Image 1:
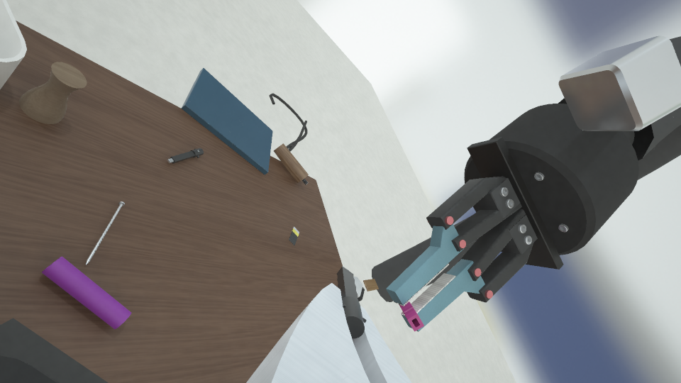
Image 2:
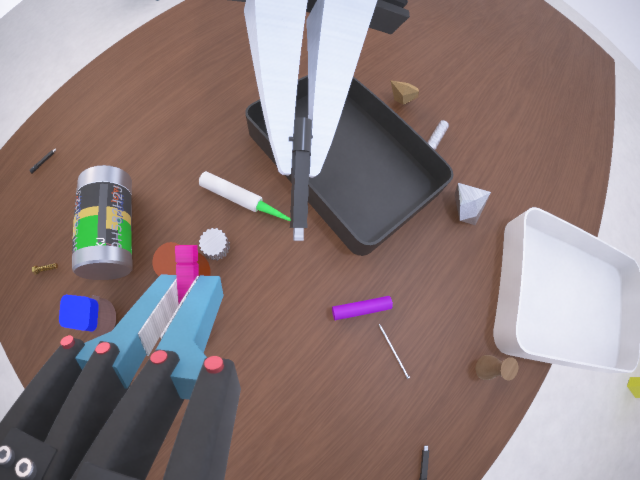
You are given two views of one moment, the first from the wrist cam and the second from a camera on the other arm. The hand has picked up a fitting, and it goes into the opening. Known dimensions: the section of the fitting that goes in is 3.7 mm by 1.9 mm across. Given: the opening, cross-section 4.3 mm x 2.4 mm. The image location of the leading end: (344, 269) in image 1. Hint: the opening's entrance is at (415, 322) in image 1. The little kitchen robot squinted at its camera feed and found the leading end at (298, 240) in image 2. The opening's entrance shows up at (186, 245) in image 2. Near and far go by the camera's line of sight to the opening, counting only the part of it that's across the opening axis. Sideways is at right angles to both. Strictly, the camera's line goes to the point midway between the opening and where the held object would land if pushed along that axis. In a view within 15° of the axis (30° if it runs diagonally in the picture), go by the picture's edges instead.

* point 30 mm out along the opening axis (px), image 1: (439, 362)
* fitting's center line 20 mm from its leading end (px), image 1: (347, 288)
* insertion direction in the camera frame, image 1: [-0.09, -0.15, 0.98]
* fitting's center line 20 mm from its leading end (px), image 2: (299, 190)
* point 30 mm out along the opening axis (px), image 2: (186, 164)
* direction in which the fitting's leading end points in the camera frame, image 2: [-0.03, 1.00, 0.02]
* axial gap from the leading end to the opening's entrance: 0.8 mm
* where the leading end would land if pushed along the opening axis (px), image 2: (298, 242)
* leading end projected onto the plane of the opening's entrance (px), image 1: (344, 269)
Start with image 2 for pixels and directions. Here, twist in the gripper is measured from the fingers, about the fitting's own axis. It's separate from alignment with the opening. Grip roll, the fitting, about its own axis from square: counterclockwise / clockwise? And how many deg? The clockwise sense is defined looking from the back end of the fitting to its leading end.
Hard to tell from this view: somewhere between 20° clockwise and 10° counterclockwise. I'd look again from closer, or from another side.
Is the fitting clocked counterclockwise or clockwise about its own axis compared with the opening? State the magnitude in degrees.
Unclear from this view: probably between 5° counterclockwise and 35° counterclockwise. A closer look or another angle would help.
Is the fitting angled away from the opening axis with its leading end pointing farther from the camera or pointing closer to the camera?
closer
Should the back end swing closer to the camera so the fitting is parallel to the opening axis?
yes
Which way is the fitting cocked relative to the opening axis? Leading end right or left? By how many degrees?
3° left
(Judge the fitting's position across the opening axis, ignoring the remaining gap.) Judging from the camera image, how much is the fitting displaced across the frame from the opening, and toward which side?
43.0 mm toward the right
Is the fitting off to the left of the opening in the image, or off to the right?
It's off to the right.
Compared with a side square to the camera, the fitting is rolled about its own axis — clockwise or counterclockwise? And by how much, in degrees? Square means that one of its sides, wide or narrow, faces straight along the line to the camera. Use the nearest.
Unclear from this view: probably between 9° clockwise and 41° counterclockwise. A closer look or another angle would help.
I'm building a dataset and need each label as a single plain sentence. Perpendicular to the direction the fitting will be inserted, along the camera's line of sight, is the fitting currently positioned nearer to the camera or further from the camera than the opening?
It is positioned further from the camera.
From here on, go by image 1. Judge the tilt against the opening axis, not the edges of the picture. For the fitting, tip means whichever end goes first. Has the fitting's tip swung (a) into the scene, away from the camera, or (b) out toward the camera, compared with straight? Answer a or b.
a
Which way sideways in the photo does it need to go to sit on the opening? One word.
right
